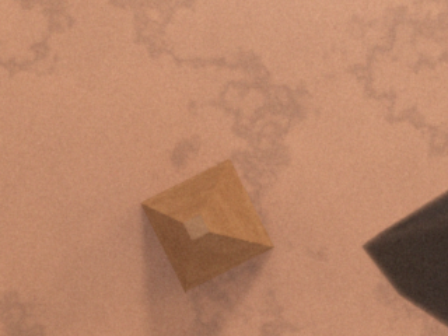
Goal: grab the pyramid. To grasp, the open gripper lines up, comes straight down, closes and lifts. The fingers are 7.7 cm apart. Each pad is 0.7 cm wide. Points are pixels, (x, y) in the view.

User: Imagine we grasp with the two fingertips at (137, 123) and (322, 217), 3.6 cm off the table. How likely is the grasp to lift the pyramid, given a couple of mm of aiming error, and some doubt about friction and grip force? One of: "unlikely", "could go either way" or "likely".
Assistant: unlikely
